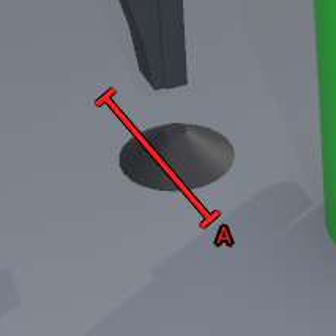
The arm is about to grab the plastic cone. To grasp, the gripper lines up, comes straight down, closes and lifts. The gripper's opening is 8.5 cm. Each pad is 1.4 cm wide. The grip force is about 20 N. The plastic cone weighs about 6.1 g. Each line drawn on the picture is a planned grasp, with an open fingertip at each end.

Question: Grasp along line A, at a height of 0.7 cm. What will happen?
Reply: It slips out of the fingers as they lift.
